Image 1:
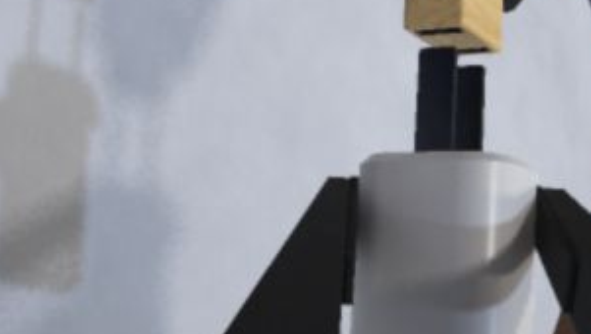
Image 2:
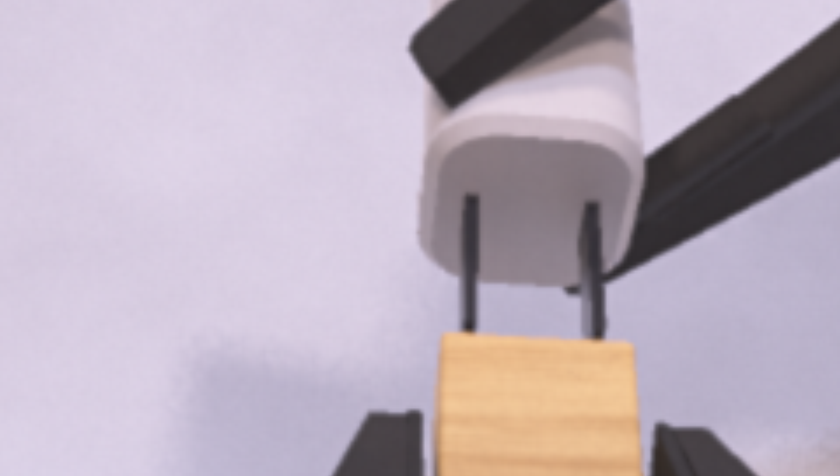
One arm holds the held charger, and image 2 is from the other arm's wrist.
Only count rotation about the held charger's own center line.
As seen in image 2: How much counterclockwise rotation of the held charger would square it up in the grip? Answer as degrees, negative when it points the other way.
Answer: 28.9

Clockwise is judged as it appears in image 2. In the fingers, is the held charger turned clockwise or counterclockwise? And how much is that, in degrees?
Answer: clockwise, 28.9 degrees
